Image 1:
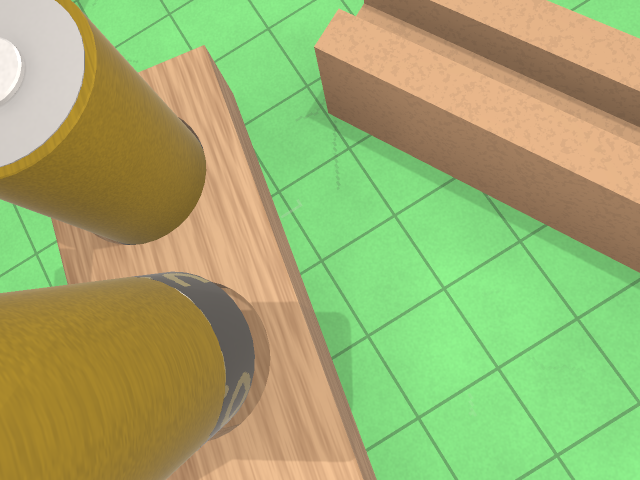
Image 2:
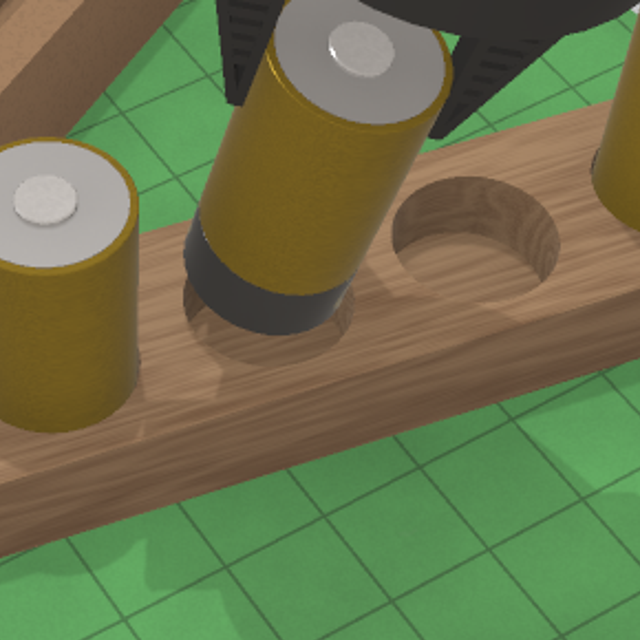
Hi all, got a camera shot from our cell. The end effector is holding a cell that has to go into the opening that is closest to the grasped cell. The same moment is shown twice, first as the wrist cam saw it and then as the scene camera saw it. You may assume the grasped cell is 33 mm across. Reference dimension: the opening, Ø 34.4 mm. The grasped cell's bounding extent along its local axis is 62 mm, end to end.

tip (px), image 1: [176, 354]
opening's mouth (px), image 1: [192, 359]
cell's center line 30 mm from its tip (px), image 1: [64, 407]
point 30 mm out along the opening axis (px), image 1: [119, 368]
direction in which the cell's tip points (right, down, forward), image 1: [0.21, 0.00, 0.98]
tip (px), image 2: [265, 265]
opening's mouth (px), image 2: [268, 299]
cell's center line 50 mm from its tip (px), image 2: [340, 96]
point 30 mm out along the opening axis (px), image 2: [279, 192]
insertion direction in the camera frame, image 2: [0.00, 0.52, 0.86]
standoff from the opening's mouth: 9.5 mm
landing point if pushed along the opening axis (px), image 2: [262, 297]
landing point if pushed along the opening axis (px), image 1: [194, 353]

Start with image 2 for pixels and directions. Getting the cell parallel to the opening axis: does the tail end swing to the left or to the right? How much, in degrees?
left, 12 degrees

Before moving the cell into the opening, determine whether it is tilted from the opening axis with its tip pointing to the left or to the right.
left

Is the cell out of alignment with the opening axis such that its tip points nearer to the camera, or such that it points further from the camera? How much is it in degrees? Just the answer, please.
further, 5 degrees

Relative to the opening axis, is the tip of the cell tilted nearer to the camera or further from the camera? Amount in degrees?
further, 5 degrees
